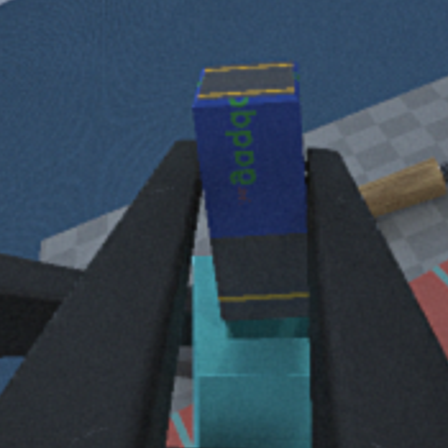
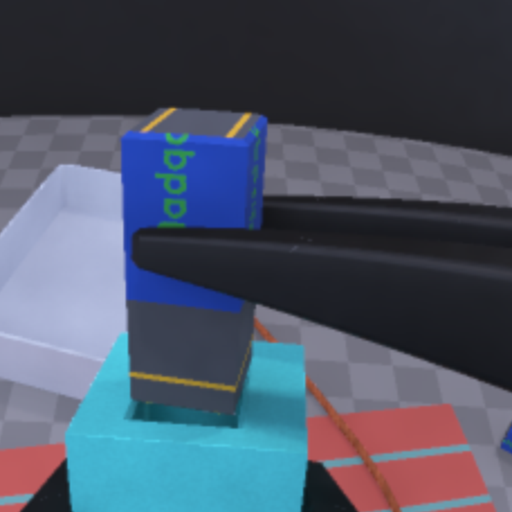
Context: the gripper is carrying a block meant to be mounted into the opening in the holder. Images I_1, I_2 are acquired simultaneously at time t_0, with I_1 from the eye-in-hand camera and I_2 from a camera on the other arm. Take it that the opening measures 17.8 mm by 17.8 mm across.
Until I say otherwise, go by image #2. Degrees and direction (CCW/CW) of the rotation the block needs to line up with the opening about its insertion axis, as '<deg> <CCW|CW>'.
6.3 CCW

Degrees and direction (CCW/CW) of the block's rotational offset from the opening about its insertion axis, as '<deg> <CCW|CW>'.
6.3 CW

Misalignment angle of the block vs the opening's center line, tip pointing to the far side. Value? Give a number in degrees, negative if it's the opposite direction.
8.0

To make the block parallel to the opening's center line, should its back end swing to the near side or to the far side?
Far side
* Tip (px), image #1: (268, 294)
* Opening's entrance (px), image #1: (274, 306)
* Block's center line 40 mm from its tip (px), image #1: (249, 102)
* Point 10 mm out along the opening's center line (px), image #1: (277, 264)
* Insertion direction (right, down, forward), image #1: [-0.08, 0.89, 0.45]
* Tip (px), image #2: (193, 381)
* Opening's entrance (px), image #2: (190, 396)
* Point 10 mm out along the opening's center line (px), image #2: (191, 343)
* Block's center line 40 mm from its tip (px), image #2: (198, 150)
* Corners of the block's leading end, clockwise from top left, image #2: (162, 352), (246, 364), (229, 415), (137, 401)
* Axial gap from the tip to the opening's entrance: 3.6 mm
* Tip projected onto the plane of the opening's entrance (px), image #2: (193, 400)
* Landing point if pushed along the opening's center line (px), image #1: (267, 309)

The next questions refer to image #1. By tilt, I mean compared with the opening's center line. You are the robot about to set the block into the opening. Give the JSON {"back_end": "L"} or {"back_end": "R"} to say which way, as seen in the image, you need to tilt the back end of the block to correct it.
{"back_end": "R"}

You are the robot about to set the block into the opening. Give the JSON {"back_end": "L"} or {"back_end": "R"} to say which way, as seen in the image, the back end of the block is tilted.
{"back_end": "L"}
